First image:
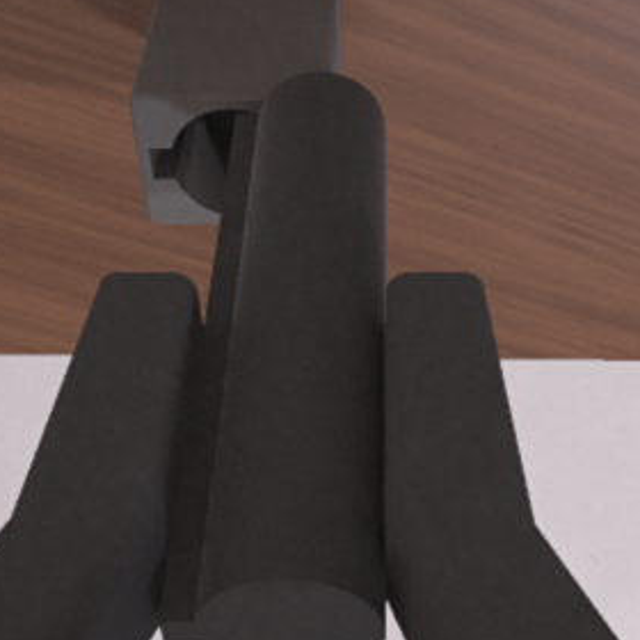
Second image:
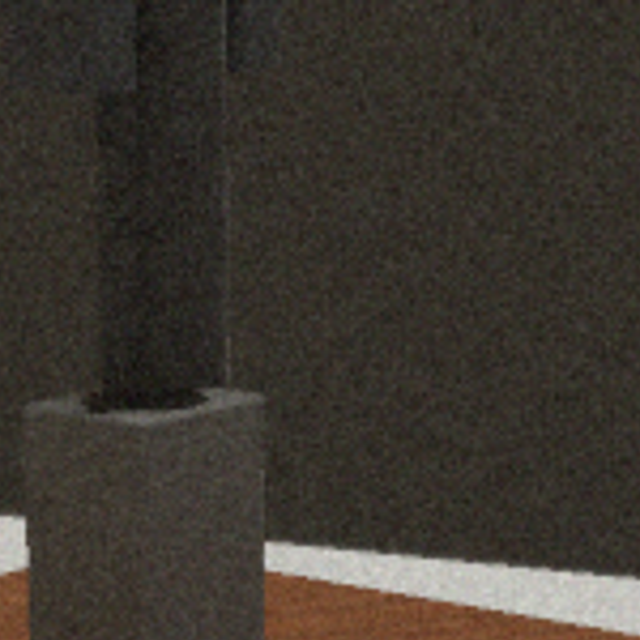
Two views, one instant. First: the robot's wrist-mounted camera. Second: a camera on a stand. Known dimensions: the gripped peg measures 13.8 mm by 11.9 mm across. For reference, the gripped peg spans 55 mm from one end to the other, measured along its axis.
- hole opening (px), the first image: (235, 165)
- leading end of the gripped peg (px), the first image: (321, 128)
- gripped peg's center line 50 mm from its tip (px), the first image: (294, 566)
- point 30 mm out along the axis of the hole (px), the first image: (201, 388)
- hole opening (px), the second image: (143, 399)
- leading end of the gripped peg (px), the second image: (167, 380)
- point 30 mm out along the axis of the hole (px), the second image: (137, 80)
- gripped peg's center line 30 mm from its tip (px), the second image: (163, 65)
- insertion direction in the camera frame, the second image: [0.01, 0.96, 0.29]
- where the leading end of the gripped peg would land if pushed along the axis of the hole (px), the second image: (167, 382)
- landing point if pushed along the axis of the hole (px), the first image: (322, 127)
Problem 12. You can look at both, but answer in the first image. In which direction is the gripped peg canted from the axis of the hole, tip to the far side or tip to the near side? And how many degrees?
0°
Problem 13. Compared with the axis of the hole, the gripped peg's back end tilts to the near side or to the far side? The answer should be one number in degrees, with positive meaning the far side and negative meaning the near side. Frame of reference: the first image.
0
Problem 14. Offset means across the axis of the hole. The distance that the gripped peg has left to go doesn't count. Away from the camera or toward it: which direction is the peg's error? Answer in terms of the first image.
Toward the camera.
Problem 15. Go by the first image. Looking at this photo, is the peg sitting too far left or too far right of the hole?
It's sitting too far right.
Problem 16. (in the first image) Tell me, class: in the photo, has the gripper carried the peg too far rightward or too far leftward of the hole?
It has carried it too far rightward.
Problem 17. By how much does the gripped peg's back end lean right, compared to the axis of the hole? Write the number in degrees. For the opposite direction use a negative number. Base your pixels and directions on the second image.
0
